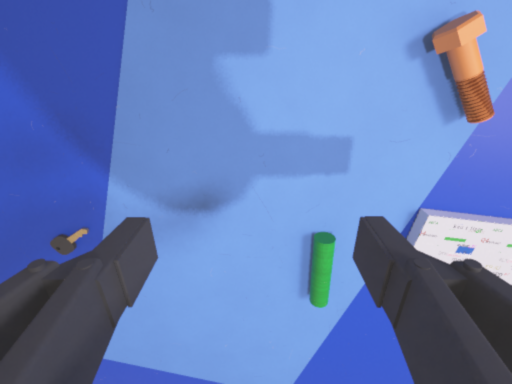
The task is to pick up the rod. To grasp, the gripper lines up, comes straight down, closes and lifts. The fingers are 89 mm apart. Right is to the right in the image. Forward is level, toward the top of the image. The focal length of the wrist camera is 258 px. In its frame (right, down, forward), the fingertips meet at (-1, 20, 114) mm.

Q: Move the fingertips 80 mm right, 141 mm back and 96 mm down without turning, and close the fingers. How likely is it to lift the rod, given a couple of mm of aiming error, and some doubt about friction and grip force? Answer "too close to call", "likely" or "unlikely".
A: too close to call

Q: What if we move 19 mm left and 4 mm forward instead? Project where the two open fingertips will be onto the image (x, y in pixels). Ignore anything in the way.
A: (109, 229) and (313, 229)

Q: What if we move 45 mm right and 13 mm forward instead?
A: (255, 213) and (468, 213)

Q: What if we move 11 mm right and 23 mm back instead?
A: (185, 276) and (371, 276)

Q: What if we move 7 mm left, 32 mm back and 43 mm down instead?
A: (176, 239) and (314, 239)
